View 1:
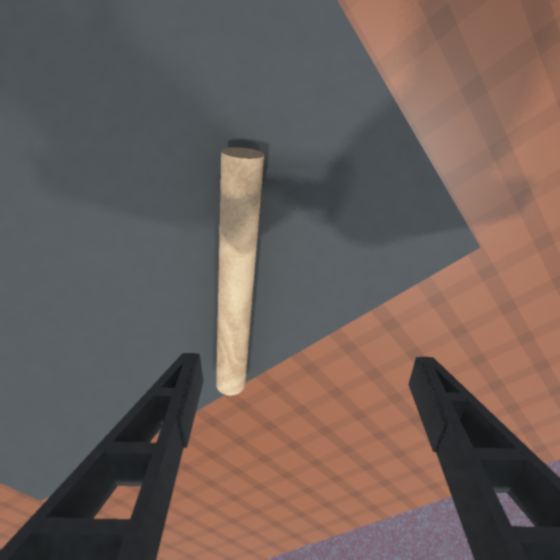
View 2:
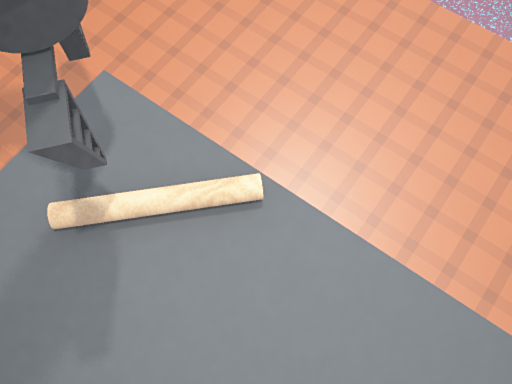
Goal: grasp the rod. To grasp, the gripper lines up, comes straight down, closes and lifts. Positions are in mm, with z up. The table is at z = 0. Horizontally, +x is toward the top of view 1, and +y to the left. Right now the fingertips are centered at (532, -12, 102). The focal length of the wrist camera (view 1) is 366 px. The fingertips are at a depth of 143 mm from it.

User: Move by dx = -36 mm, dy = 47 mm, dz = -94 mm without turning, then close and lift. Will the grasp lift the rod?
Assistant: Yes.

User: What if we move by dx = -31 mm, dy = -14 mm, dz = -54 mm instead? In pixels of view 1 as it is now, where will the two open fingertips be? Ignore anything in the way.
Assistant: (251, 336) and (397, 338)

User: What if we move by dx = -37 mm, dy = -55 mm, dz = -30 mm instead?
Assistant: (327, 376) and (488, 379)

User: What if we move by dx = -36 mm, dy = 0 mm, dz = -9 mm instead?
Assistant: (214, 409) and (391, 412)

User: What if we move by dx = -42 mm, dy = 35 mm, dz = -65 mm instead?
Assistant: (173, 337) and (309, 339)
